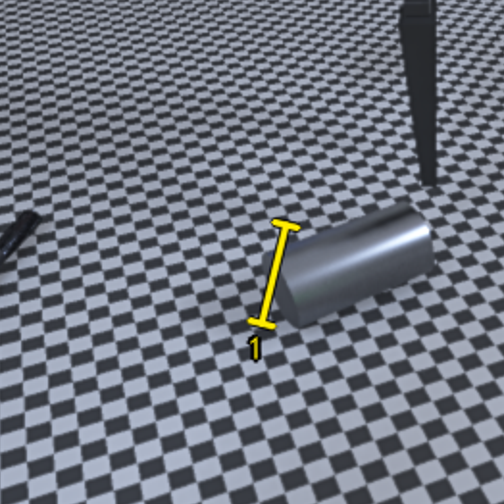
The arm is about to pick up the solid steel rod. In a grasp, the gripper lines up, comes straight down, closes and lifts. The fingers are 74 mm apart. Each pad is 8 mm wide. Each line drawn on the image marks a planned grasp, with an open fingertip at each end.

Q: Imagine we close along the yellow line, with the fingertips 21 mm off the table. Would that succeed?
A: No
